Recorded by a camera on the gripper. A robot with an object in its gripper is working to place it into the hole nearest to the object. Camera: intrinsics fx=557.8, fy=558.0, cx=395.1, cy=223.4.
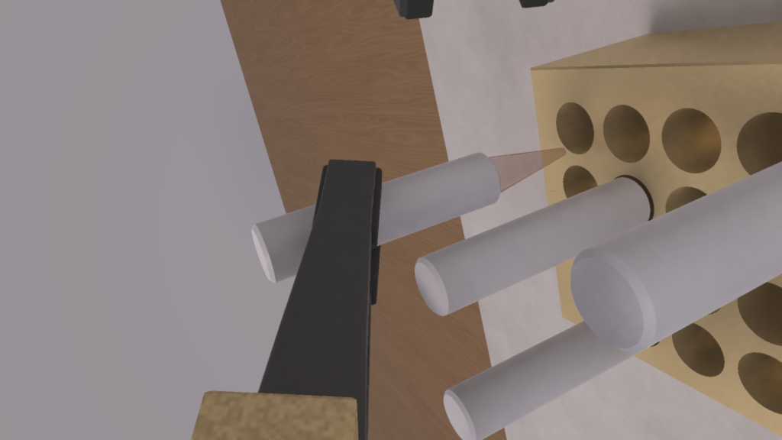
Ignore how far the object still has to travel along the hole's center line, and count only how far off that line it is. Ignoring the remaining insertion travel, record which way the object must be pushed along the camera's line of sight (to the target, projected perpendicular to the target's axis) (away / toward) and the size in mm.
Toward, 1 mm
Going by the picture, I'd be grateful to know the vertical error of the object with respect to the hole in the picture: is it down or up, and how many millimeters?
Down, 5 mm
